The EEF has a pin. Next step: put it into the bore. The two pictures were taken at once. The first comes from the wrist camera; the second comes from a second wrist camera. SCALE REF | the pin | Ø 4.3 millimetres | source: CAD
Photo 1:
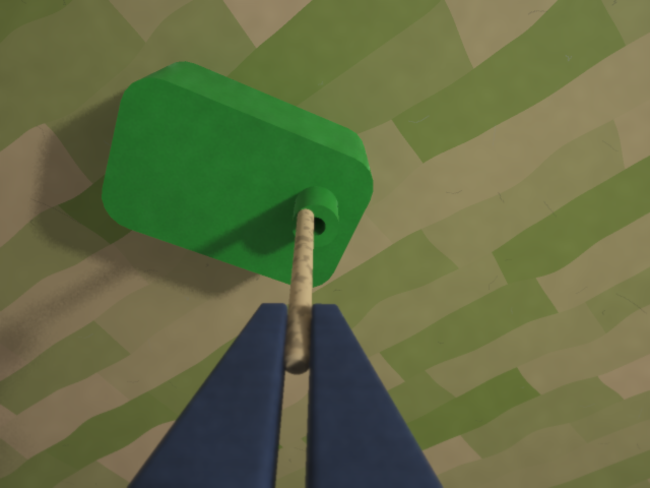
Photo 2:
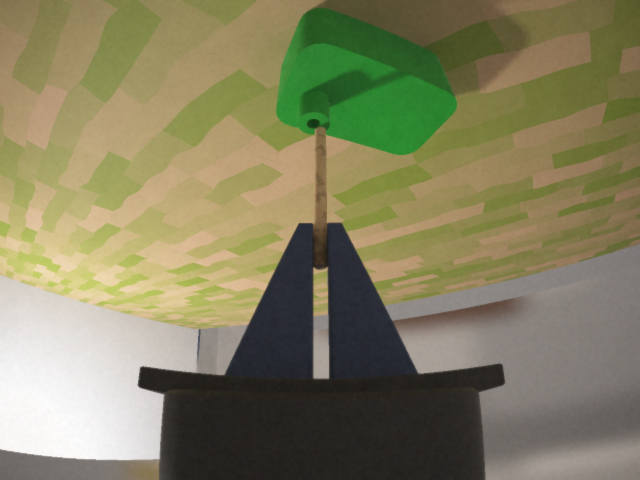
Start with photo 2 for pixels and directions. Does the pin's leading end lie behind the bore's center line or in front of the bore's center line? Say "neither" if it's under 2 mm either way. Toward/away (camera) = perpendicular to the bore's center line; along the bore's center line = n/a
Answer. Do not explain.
behind

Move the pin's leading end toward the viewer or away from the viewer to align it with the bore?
toward
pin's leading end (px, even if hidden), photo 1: (305, 215)
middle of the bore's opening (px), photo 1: (315, 226)
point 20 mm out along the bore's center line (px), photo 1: (314, 264)
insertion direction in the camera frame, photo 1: [0.00, -0.47, 0.88]
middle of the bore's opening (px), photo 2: (313, 123)
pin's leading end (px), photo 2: (320, 129)
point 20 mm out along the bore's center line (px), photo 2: (313, 164)
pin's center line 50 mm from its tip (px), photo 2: (320, 247)
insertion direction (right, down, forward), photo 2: [-0.01, -0.91, 0.41]
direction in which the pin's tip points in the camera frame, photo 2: [0.00, -0.91, 0.41]
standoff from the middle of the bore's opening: 0 mm
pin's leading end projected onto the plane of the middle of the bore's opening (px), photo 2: (320, 129)
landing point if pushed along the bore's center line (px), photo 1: (305, 215)
